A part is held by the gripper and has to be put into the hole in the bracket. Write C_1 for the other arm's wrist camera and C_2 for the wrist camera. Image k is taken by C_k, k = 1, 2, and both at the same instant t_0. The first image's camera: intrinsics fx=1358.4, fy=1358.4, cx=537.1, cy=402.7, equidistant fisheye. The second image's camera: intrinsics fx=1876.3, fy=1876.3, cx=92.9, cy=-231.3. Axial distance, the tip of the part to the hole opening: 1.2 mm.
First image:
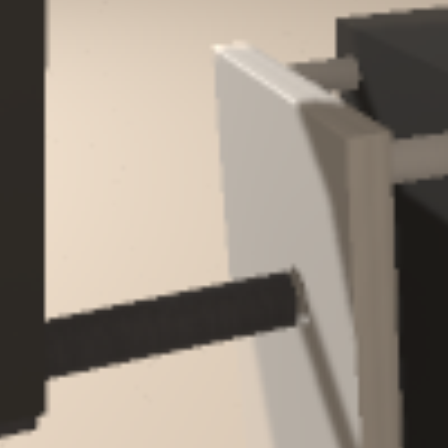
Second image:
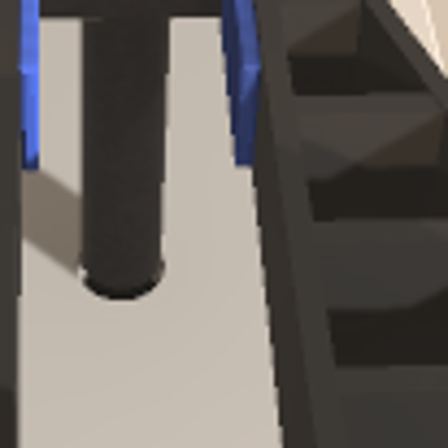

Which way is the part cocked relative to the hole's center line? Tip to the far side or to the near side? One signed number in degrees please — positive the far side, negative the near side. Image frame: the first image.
0
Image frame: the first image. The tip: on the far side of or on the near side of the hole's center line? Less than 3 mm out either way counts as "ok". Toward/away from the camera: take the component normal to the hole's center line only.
ok
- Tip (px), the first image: (289, 298)
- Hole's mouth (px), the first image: (298, 297)
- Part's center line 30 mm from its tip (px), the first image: (63, 346)
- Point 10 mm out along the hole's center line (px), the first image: (224, 312)
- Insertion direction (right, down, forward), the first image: [0.88, -0.21, 0.43]
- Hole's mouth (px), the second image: (120, 265)
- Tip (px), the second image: (120, 256)
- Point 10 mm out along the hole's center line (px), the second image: (122, 190)
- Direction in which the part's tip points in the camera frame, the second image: [-0.01, 0.81, 0.59]
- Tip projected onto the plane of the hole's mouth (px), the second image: (120, 265)
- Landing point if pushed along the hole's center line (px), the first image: (298, 297)
